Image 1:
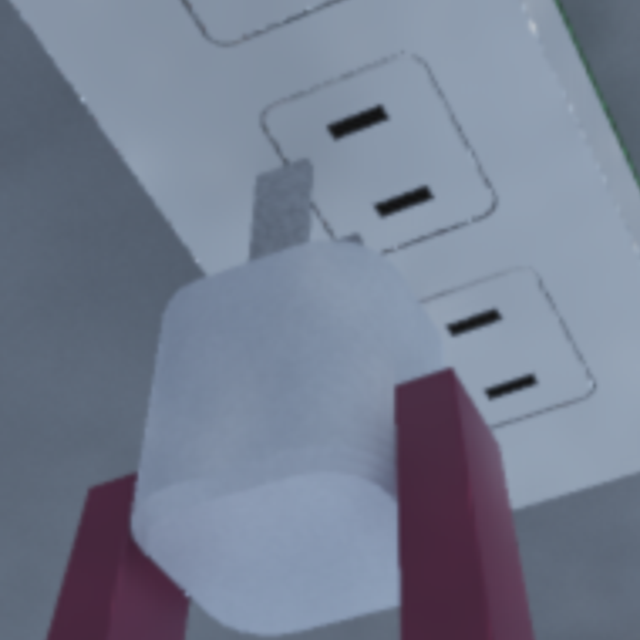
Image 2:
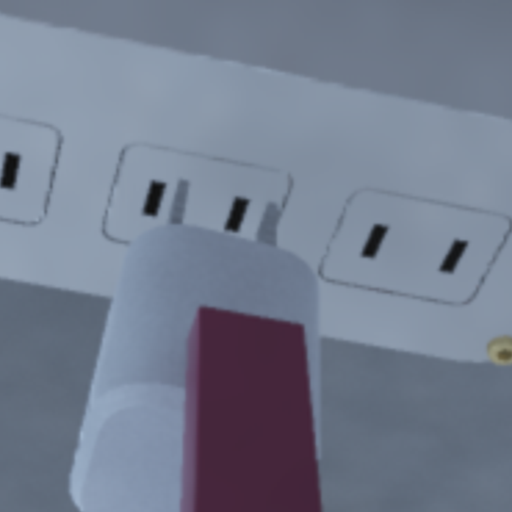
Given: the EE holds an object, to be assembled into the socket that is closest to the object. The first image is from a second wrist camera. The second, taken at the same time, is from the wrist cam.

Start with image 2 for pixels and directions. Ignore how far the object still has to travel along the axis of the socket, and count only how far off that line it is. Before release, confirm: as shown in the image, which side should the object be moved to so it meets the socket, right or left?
Left

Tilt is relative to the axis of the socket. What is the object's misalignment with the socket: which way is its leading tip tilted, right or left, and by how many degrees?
Right, 4.5 degrees

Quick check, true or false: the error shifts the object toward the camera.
True

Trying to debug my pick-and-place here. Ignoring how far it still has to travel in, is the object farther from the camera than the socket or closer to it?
Closer

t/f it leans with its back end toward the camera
true
